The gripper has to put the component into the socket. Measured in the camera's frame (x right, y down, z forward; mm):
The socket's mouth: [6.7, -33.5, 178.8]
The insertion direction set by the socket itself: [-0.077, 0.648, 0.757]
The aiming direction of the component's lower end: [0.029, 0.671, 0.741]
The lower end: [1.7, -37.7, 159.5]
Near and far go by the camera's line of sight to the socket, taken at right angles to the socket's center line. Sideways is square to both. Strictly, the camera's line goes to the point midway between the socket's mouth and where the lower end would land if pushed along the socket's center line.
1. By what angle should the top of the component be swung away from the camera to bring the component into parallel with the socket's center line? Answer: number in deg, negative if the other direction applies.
-1

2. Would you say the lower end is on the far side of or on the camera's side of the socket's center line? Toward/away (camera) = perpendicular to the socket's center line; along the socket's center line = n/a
Camera's side

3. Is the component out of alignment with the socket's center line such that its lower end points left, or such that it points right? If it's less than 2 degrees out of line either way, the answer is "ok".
Right

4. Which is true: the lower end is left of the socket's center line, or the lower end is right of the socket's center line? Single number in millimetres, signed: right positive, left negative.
-5.5
